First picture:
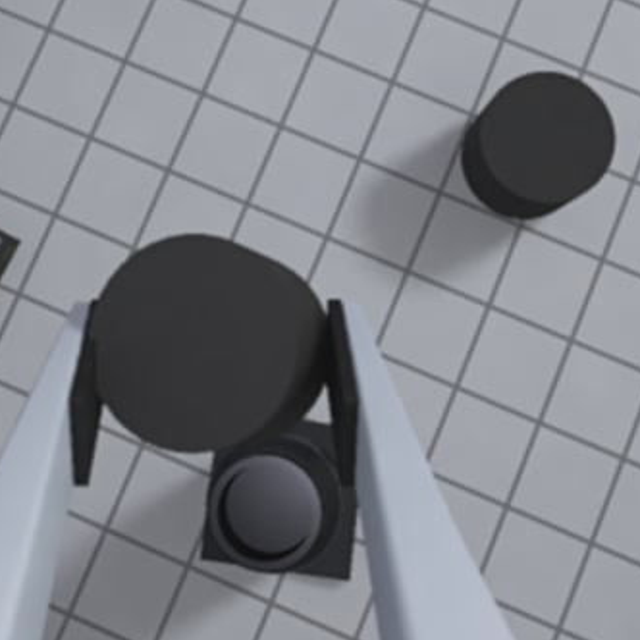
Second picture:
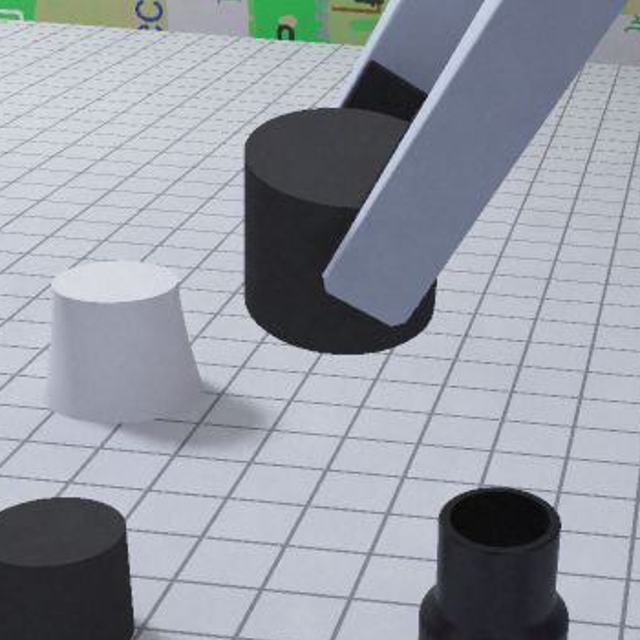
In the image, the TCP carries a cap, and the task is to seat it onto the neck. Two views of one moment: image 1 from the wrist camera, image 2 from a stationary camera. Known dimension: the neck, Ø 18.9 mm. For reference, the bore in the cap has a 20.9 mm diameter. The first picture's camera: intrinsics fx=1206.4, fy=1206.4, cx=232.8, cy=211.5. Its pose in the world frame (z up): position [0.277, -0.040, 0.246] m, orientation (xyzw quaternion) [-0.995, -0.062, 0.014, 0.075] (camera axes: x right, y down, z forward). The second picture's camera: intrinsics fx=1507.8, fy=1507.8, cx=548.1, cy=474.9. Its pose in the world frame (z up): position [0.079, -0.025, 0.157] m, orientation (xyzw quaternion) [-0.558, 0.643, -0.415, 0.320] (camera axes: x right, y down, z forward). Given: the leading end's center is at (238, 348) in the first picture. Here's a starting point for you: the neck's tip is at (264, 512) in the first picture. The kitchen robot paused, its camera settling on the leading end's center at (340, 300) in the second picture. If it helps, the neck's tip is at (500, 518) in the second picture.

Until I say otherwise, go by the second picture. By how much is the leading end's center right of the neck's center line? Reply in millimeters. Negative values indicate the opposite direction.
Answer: -23.8

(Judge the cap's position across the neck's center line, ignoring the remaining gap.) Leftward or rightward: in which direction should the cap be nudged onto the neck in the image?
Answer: Rightward

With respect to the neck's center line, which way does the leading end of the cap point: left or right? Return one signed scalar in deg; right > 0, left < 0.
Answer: -3.1

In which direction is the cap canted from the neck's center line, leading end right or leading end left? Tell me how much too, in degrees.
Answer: 3.1° left

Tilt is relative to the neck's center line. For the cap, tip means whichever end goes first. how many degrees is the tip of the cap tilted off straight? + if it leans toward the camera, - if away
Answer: -8.3°

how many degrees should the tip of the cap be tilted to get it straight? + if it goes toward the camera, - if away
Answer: +8.3°

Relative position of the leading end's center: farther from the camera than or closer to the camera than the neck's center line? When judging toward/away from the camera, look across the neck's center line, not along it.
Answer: Closer

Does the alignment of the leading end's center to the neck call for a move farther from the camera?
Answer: Yes

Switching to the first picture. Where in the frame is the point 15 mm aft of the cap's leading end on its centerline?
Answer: (207, 344)

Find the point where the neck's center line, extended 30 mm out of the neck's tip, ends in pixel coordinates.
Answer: (247, 530)

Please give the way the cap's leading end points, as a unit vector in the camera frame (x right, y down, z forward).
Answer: [0.26, 0.14, 0.96]

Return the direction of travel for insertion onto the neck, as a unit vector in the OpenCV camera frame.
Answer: [0.11, 0.16, 0.98]

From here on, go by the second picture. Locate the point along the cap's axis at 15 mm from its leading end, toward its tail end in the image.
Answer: (344, 204)

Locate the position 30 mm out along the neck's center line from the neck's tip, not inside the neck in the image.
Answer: (510, 344)

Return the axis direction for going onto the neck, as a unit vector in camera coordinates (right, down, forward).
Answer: [-0.07, 0.85, 0.53]

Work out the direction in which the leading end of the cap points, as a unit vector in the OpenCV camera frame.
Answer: [-0.13, 0.76, 0.64]

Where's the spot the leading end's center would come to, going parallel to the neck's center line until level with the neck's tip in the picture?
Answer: (341, 537)

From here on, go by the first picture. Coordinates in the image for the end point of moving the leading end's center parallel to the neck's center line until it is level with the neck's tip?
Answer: (262, 360)

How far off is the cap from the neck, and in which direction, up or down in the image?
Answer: 24.5 mm up

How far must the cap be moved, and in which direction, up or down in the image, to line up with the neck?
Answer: 24.5 mm down
